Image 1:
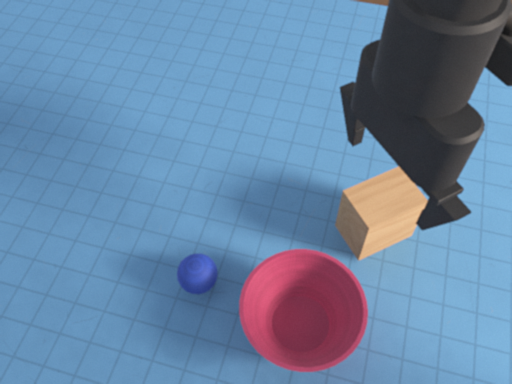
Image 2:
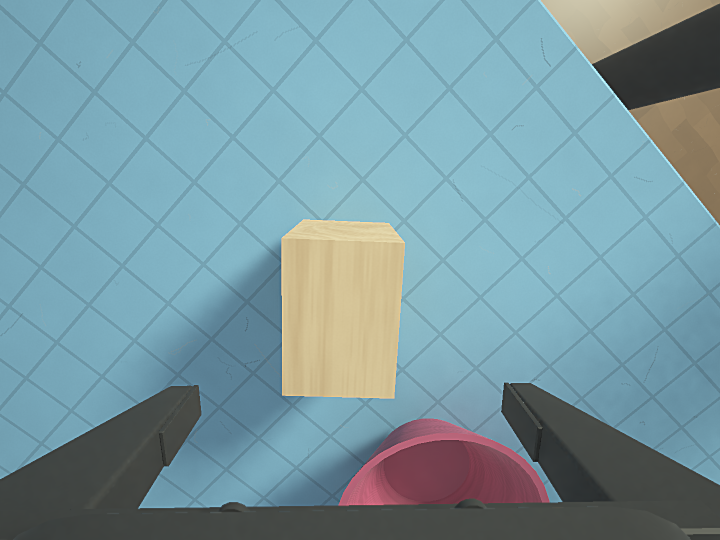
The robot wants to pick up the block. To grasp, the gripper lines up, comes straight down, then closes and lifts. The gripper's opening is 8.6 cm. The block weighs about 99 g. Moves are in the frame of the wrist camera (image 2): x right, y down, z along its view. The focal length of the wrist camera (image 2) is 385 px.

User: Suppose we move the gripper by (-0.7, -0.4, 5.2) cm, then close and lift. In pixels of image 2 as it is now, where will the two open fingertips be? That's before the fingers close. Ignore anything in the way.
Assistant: (234, 348) and (439, 347)

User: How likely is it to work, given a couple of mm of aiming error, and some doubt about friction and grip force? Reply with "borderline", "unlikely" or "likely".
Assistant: likely
